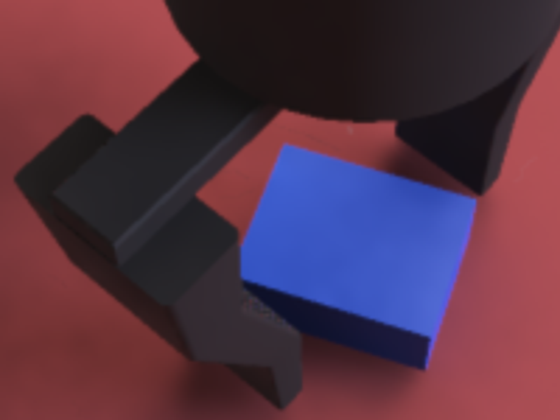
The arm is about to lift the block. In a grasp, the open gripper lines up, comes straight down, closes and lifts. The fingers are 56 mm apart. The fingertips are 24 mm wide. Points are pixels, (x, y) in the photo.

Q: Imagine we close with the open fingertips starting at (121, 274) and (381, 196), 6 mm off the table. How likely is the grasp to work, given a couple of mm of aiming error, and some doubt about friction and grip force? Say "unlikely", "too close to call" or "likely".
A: unlikely
